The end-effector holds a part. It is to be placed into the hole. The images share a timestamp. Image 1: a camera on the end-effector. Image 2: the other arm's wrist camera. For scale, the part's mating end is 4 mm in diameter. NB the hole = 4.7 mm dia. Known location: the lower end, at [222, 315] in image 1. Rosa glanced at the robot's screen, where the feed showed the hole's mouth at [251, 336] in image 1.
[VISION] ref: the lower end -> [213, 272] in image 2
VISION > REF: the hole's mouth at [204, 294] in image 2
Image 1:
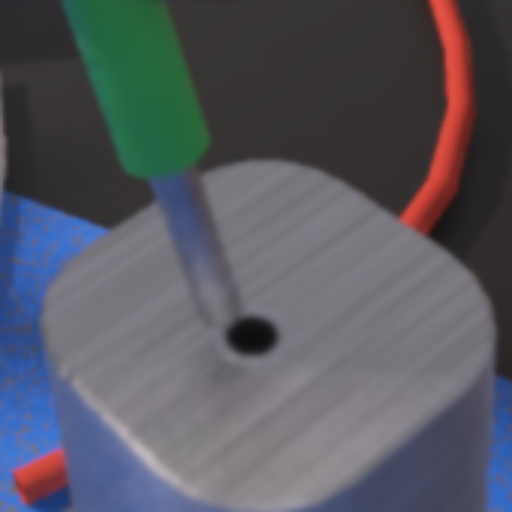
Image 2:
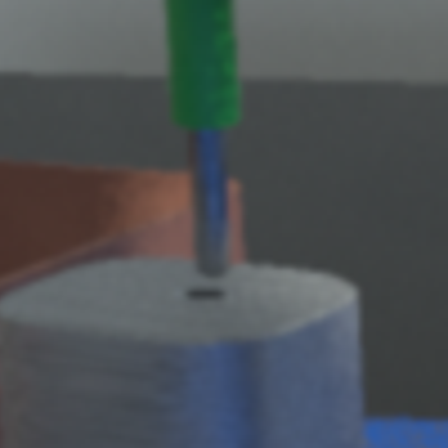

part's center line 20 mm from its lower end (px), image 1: [157, 128]
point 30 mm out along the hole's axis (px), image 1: [229, 57]
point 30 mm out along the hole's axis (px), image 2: [190, 23]
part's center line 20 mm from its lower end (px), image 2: [204, 100]
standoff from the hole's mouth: 2.9 mm
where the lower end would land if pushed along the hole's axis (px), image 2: [214, 298]
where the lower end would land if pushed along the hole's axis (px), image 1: [225, 339]
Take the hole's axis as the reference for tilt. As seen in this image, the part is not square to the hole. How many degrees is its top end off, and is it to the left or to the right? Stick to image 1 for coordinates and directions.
11.0 degrees, to the left
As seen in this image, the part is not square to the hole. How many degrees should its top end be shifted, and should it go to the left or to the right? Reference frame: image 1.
11.0 degrees, to the right
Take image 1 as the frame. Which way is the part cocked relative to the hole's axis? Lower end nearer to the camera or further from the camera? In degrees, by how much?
4.5° nearer
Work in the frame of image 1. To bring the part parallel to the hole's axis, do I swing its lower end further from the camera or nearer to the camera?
further
